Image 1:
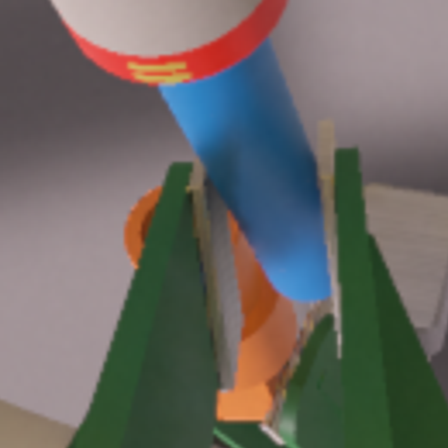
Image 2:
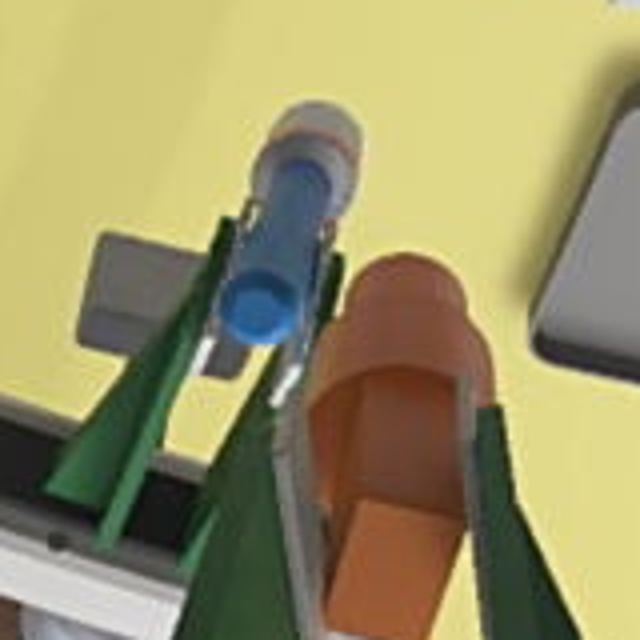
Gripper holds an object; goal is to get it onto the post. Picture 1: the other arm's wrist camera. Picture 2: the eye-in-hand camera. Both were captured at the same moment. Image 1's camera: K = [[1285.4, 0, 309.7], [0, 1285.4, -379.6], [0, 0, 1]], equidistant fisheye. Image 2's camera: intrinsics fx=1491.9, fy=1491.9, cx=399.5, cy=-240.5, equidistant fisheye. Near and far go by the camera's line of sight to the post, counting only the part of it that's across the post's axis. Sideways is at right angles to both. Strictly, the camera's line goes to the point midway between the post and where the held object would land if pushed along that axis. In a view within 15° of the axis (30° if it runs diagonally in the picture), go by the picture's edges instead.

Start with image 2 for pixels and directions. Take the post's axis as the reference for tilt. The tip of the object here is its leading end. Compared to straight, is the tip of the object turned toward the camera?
Yes
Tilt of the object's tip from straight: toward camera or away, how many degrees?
Toward, 5.9°
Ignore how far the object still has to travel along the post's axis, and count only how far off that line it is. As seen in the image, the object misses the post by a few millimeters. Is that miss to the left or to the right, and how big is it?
To the right, 17 mm
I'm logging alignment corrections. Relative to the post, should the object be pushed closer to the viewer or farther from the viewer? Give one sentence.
It should be pushed farther from the viewer.
